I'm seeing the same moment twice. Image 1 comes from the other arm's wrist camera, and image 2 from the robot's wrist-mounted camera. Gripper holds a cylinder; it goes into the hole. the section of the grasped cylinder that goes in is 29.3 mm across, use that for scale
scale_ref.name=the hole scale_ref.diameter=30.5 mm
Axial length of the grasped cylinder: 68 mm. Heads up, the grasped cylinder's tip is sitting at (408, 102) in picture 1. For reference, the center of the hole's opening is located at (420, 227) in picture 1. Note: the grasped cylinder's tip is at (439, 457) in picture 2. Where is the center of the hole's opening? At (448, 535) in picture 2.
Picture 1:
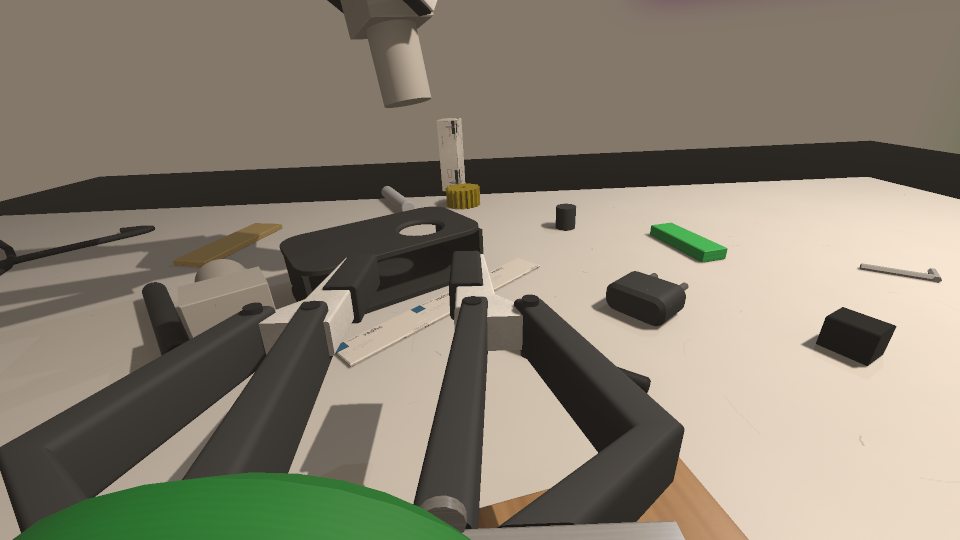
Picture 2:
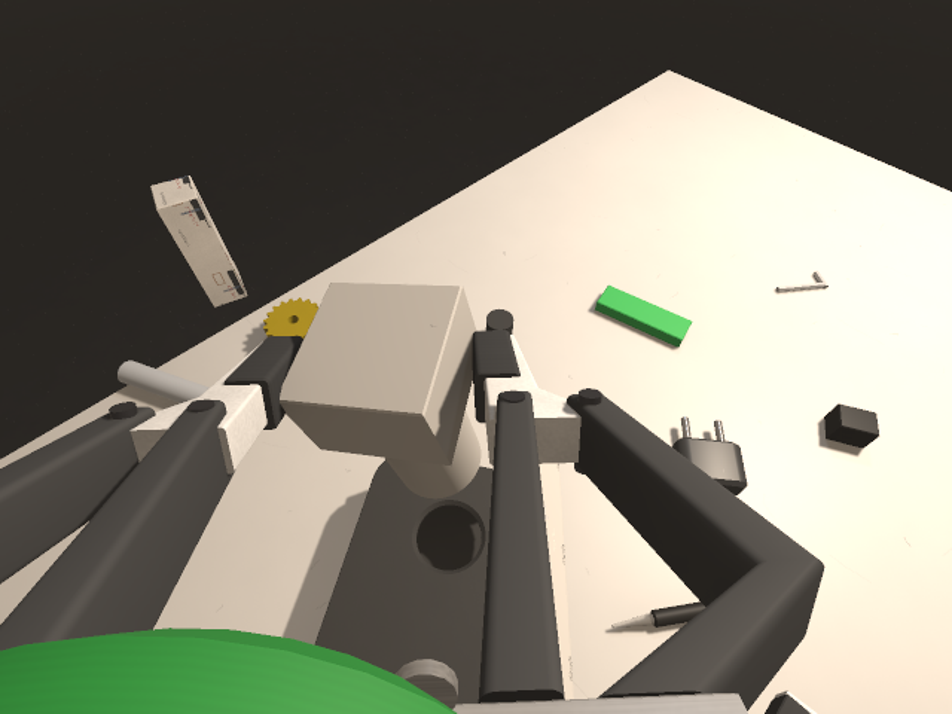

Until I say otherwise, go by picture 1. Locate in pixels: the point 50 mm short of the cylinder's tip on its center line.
(387, 10)
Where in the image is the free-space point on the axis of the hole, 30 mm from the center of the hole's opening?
(415, 184)
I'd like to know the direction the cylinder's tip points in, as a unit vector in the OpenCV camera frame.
[0.19, 0.93, 0.30]
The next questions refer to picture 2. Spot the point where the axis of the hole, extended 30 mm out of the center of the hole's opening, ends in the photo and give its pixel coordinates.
(446, 512)
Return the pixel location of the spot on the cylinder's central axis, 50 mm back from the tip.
(394, 379)
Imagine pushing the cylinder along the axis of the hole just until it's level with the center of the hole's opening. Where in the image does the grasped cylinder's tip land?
(448, 532)
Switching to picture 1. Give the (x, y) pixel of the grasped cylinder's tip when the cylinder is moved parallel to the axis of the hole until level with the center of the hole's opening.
(422, 226)
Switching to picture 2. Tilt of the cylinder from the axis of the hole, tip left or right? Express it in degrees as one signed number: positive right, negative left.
+11
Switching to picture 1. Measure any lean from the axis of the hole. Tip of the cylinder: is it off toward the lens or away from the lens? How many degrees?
Toward the lens, 9°
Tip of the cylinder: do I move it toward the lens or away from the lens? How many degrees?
Away from the lens, 9°
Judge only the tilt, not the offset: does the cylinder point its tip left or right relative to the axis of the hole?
right
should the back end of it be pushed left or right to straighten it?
right
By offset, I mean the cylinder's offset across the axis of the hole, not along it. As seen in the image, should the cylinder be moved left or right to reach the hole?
Left
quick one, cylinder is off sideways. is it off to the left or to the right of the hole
to the right
